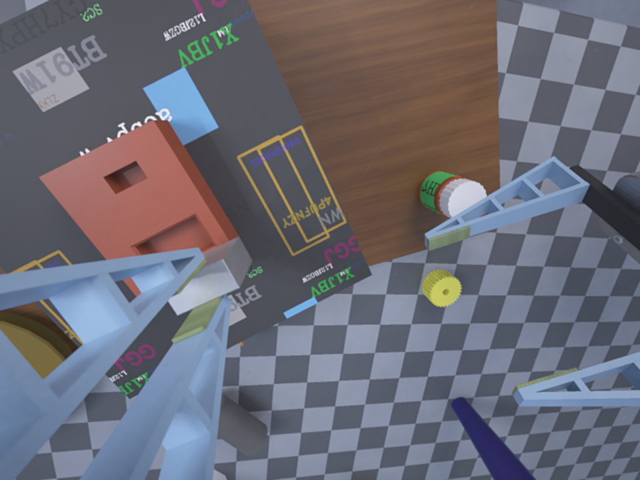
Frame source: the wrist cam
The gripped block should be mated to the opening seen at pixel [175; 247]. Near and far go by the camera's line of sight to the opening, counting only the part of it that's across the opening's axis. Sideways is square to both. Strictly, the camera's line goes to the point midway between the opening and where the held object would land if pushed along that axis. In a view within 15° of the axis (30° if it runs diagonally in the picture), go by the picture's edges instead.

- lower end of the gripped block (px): (220, 260)
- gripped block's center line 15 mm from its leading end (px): (209, 275)
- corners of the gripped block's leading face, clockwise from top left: (187, 260), (239, 236), (252, 260), (201, 283)
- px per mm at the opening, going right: 2.8
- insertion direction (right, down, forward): [-0.18, -0.33, 0.93]
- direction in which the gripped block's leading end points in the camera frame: [-0.04, -0.28, 0.96]
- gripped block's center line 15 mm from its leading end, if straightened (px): (215, 277)
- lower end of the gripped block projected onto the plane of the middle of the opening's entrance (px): (220, 258)
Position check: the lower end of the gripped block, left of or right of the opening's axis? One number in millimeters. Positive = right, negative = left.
17.1
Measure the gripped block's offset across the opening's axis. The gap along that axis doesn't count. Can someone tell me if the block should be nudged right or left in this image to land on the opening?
It should be nudged left.
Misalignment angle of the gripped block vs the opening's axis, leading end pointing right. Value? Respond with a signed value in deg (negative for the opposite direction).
9
